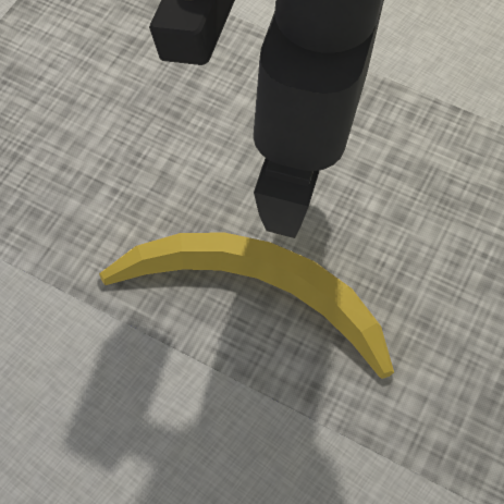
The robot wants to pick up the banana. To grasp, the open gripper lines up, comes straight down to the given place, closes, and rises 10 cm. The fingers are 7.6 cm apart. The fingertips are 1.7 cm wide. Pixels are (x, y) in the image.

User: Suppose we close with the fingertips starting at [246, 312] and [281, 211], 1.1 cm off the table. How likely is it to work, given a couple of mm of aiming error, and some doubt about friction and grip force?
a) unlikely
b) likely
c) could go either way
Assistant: c
